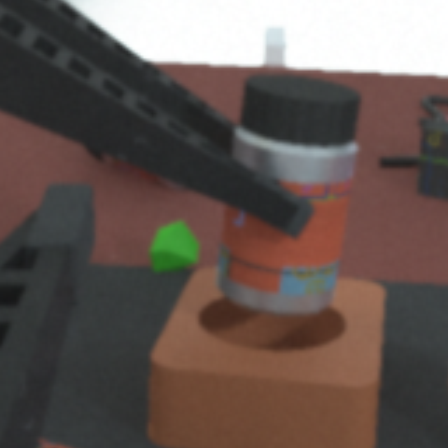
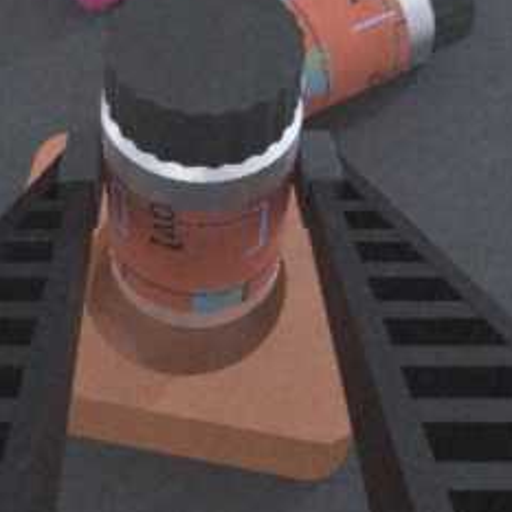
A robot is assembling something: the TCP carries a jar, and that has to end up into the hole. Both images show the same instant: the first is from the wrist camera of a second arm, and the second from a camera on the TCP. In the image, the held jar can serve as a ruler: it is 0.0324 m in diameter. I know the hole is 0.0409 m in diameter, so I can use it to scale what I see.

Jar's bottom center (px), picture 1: (273, 295)
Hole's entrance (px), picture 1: (272, 319)
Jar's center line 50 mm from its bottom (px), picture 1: (298, 118)
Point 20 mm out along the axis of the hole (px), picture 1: (275, 250)
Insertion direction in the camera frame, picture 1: [-0.05, 0.98, 0.21]
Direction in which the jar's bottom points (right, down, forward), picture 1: [-0.13, 0.97, 0.21]
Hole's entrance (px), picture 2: (184, 276)
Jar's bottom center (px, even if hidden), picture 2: (194, 257)
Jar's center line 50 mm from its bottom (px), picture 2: (202, 77)
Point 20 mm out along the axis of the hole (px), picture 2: (185, 224)
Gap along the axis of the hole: 8 mm
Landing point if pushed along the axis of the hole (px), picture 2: (194, 276)
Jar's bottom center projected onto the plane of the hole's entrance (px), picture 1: (272, 322)
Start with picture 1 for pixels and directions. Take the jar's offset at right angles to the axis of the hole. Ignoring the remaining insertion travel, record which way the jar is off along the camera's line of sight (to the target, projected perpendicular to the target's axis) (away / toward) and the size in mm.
Toward, 2 mm
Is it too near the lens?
Yes
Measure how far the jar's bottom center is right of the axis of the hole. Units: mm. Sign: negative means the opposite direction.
0
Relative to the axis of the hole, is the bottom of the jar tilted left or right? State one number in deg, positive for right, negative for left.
-5
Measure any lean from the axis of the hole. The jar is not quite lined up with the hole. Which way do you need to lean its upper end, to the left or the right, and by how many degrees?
To the left, 5°
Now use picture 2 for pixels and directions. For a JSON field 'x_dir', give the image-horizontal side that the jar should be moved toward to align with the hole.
left
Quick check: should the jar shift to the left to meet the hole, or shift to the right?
It should shift to the left.
